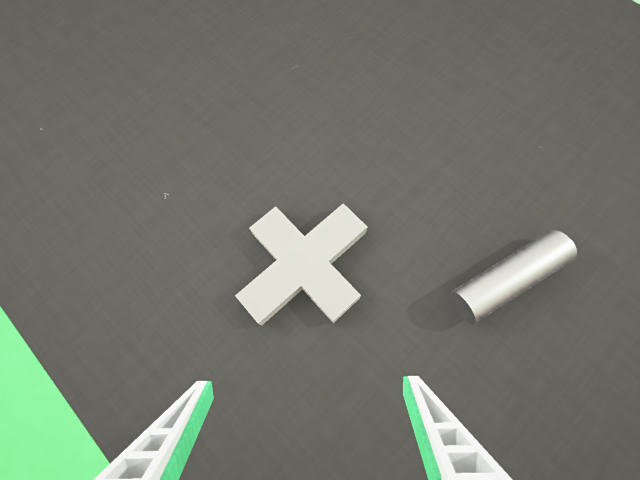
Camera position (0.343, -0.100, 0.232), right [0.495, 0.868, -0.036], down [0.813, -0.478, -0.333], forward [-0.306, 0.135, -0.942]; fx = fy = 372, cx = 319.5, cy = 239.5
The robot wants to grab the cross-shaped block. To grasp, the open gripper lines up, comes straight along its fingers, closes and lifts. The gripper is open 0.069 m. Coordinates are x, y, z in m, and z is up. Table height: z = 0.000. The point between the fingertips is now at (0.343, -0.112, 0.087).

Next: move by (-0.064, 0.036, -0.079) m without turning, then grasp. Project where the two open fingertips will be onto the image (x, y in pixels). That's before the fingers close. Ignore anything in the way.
(261, 258) and (371, 254)

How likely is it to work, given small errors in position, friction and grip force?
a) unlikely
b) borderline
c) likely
b

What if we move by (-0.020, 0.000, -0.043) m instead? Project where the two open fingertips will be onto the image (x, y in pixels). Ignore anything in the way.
(223, 347) and (364, 344)

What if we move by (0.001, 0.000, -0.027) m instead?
(232, 388) and (393, 384)
